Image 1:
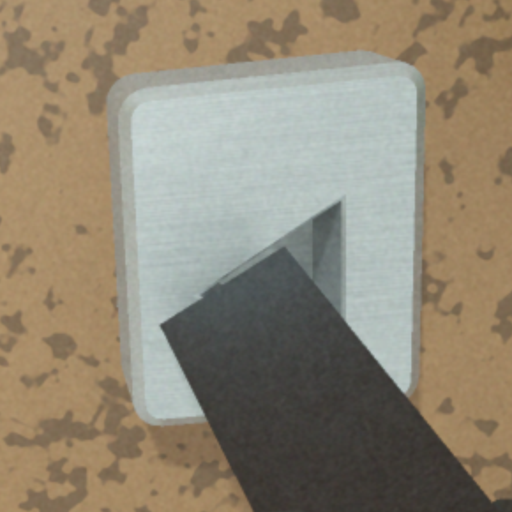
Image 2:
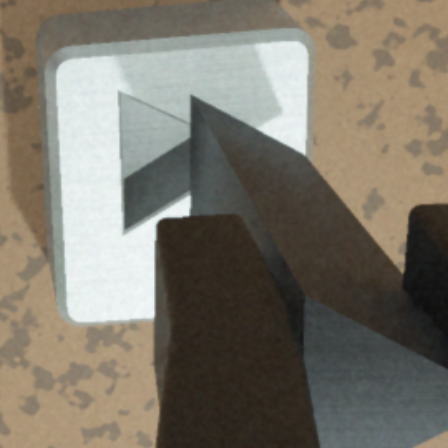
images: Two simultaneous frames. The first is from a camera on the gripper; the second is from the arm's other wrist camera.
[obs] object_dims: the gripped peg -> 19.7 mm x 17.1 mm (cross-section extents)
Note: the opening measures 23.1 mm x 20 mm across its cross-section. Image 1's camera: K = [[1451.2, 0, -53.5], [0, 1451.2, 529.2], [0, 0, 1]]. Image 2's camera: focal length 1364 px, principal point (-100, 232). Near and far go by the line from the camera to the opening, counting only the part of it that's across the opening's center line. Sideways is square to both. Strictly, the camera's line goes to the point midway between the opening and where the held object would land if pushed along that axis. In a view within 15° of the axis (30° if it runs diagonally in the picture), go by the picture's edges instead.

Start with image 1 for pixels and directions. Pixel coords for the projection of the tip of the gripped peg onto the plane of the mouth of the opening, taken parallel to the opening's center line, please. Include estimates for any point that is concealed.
(234, 307)
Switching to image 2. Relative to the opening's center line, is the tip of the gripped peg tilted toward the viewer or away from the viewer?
away
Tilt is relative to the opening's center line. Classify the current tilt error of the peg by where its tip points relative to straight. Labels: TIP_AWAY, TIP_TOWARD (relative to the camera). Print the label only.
TIP_AWAY
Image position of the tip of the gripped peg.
(227, 155)
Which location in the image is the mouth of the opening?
(165, 161)
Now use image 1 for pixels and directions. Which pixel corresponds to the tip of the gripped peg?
(240, 317)
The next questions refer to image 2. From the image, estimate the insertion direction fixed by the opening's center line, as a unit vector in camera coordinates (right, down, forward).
[0.02, -0.39, 0.92]
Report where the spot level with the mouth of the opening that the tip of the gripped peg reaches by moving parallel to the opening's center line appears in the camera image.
(220, 143)
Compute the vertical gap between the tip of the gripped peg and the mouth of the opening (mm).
6
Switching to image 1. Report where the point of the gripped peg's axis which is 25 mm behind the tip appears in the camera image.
(287, 391)
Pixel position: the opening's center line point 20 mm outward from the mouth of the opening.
(325, 322)
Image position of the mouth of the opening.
(294, 287)
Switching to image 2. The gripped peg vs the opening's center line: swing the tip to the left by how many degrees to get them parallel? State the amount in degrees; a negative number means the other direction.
0
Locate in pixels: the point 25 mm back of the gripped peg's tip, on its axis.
(251, 197)
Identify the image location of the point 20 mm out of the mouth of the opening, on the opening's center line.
(187, 209)
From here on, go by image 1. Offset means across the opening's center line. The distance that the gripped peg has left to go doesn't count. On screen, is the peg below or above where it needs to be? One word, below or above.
below
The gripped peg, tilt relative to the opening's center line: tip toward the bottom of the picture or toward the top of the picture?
up
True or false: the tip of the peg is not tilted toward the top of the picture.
False
